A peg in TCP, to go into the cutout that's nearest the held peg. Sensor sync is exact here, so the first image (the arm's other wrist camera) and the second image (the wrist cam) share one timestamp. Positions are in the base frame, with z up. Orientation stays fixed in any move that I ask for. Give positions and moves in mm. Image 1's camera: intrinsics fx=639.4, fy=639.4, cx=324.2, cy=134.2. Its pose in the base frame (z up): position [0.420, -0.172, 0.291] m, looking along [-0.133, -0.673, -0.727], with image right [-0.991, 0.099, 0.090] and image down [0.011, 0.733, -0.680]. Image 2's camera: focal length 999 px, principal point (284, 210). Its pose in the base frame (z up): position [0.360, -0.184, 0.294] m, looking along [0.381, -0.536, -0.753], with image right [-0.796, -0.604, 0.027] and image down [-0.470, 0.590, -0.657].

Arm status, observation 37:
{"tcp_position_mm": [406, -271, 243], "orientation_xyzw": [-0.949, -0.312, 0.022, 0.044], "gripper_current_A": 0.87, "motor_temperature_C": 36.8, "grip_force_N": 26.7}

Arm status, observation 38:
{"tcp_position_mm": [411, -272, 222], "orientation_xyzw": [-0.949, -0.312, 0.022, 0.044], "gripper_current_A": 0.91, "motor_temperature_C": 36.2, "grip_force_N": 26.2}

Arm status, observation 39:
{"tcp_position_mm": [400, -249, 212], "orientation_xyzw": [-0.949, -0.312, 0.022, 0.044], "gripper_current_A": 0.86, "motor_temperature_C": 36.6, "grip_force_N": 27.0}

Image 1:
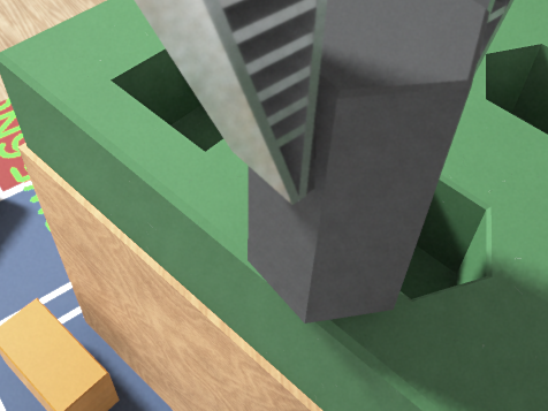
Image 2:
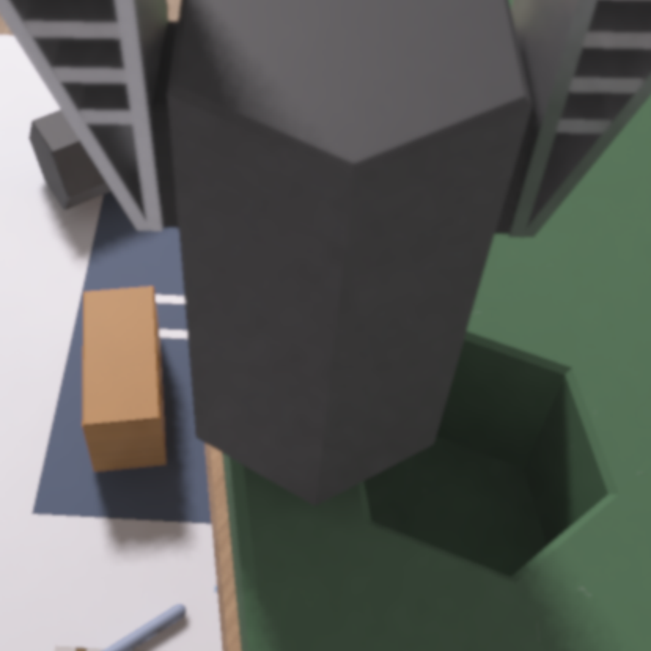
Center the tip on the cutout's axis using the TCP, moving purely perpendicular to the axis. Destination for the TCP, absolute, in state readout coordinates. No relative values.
[378, -258, 212]
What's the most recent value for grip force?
27.0 N
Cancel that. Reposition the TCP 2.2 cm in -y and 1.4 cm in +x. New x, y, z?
[414, -271, 212]
